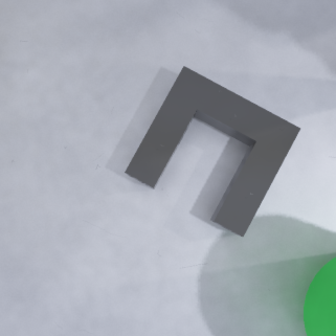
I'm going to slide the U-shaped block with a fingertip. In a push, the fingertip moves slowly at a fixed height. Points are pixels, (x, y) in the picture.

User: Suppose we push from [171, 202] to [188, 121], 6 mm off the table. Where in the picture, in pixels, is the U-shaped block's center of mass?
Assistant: [215, 144]

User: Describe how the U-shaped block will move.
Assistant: It slides, and turns clockwise by about 20° (seen from above).
